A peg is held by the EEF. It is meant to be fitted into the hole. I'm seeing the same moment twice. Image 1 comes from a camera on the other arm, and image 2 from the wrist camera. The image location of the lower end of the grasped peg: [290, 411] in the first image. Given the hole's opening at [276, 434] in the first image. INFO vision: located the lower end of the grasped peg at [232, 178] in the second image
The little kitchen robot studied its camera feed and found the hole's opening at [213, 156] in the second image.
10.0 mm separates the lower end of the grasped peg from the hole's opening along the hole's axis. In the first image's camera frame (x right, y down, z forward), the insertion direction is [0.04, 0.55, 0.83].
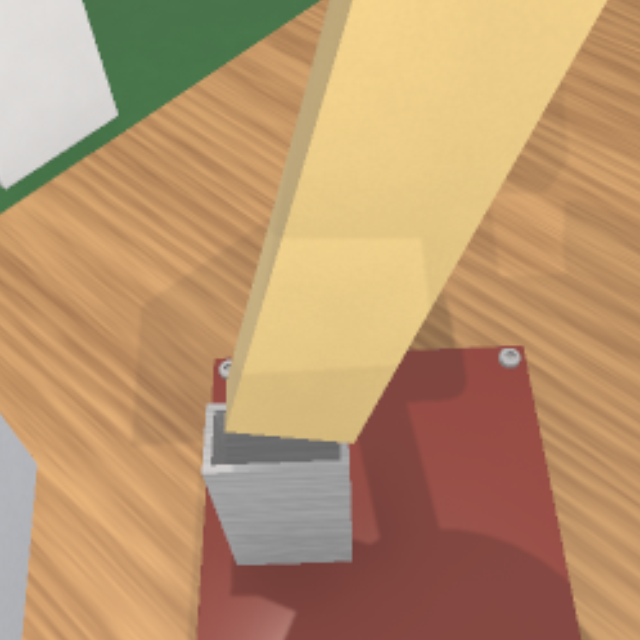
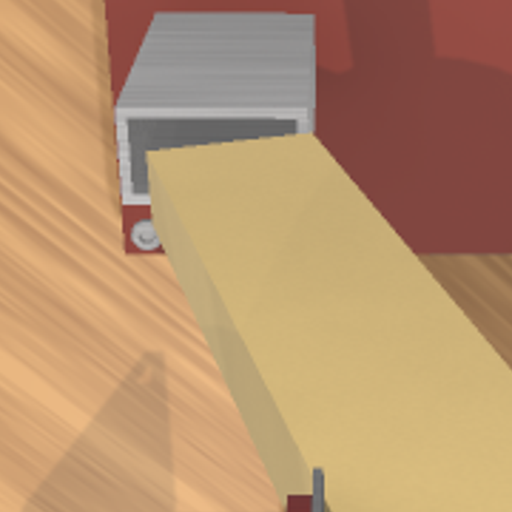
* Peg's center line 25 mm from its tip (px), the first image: [317, 344]
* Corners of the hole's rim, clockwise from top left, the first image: [214, 410], [338, 405], [340, 460], [210, 465]
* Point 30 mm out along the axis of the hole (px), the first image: [261, 360]
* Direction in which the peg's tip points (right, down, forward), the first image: [-0.25, 0.55, 0.79]
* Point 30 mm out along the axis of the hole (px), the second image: [197, 227]
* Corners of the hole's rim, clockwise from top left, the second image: [126, 118], [296, 118], [298, 194], [132, 194]
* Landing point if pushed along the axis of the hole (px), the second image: [236, 156]
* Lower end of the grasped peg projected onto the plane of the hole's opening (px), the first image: [293, 434]

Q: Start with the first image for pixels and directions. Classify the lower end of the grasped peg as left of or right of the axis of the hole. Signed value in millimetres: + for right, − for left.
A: +4

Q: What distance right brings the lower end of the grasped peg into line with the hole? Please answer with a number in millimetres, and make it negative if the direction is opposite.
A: -4

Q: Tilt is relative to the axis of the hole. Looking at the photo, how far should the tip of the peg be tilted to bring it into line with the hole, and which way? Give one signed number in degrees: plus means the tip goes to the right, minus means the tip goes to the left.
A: 17°

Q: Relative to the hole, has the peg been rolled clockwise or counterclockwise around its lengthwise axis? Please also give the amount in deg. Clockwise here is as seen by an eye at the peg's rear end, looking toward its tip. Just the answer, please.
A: 1° counterclockwise

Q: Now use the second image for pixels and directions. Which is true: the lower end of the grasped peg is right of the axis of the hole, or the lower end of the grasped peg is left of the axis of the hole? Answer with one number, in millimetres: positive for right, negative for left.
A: +4
